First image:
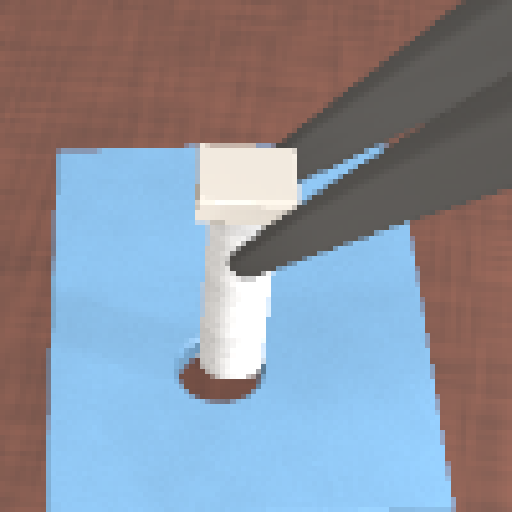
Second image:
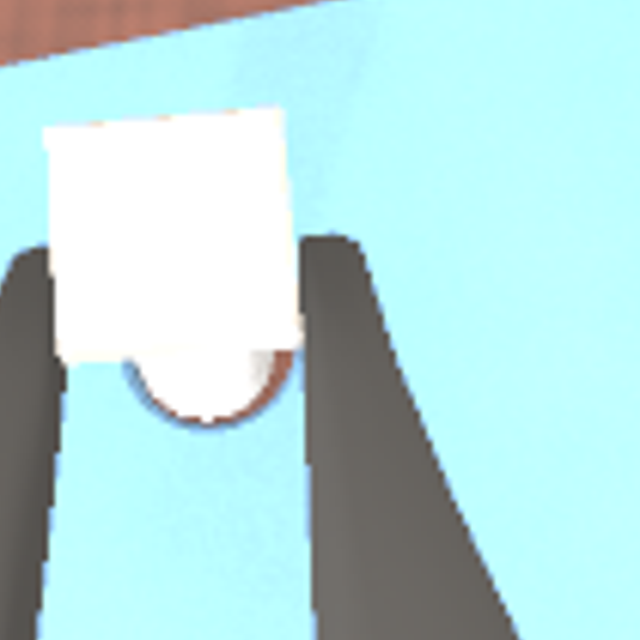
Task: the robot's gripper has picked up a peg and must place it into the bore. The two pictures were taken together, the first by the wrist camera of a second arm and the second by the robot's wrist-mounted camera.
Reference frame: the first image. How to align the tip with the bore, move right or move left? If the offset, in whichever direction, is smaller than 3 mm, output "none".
none
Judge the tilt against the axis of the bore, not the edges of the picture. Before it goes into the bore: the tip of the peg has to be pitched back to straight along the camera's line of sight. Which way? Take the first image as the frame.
Away from the lens
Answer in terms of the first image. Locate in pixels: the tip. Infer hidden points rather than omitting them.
[230, 357]
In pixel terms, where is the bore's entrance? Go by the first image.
[219, 367]
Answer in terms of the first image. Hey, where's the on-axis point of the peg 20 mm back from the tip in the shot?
[238, 268]
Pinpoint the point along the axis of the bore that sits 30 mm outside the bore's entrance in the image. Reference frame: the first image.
[222, 250]
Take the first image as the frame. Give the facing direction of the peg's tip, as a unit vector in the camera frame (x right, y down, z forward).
[-0.08, 0.61, 0.79]
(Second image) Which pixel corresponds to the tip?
[206, 353]
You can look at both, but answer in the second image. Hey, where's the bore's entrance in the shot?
[210, 339]
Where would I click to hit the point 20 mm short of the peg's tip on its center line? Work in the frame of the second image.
[190, 296]
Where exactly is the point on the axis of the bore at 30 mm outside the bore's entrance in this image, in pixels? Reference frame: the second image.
[121, 234]
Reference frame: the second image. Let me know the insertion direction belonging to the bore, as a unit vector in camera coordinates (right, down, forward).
[0.31, 0.33, 0.89]
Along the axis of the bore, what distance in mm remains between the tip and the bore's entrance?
2.6 mm
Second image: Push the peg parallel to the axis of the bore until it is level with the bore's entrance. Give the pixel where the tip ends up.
[212, 360]
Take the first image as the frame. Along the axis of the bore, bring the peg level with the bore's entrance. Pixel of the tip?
[230, 366]
